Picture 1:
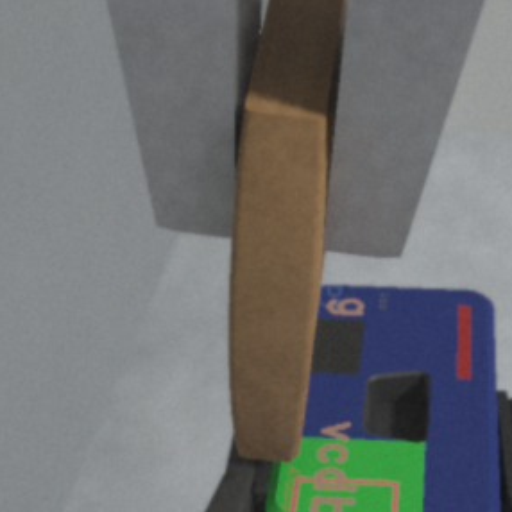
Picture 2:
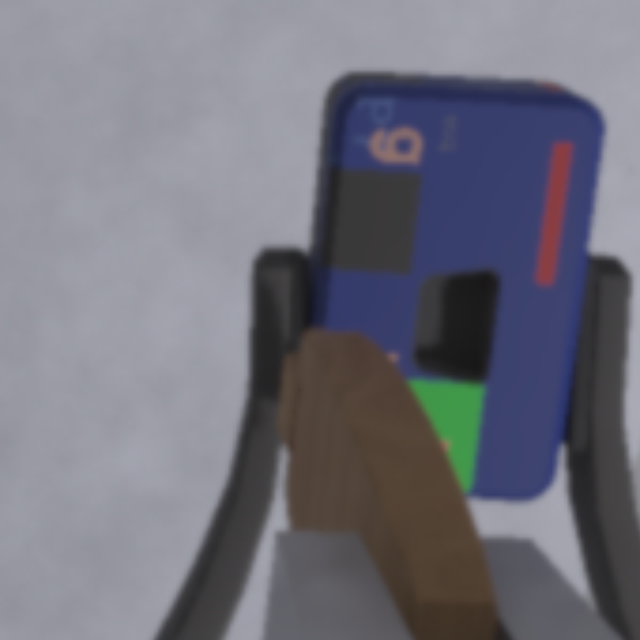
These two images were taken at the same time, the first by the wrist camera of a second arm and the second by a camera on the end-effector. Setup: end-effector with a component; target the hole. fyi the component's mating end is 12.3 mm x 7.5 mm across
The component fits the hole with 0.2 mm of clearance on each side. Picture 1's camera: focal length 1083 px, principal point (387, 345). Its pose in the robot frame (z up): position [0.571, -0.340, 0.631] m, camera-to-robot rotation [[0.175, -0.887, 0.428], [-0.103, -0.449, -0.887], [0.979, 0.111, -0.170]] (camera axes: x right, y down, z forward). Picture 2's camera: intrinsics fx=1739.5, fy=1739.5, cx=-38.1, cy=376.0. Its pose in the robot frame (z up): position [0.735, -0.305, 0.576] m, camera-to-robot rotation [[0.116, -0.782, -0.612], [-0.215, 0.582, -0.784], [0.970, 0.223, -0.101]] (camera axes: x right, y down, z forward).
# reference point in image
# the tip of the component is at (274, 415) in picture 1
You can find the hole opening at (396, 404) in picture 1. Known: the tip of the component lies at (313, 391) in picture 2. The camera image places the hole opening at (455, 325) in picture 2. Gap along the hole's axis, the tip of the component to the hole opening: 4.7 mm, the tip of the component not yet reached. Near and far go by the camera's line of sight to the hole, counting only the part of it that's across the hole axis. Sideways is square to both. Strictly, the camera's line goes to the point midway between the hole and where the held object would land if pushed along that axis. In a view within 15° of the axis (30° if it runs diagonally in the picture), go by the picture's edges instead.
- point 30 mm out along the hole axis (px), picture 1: (399, 222)
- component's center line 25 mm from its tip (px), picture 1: (282, 288)
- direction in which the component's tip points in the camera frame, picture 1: [-0.12, 0.60, 0.79]
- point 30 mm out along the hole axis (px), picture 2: (501, 400)
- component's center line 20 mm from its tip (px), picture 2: (349, 478)
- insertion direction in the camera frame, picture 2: [0.12, -0.26, 0.96]
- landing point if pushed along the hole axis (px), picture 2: (311, 380)
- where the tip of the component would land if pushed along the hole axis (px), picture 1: (276, 441)
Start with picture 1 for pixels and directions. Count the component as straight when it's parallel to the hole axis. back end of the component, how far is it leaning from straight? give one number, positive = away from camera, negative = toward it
-11°
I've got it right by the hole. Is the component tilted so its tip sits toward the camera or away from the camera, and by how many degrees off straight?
Tip away from the camera, 11°
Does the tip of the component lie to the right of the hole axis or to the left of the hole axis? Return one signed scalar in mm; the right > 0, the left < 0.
-16.0
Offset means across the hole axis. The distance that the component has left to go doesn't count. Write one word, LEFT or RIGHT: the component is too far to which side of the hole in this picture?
LEFT
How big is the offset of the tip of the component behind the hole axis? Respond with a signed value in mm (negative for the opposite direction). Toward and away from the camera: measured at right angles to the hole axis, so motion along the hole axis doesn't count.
-5.7
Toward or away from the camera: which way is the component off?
Toward the camera
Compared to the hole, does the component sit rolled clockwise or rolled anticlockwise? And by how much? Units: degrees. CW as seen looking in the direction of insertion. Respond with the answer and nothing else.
0°
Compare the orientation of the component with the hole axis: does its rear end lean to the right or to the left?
right
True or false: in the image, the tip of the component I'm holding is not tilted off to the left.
False
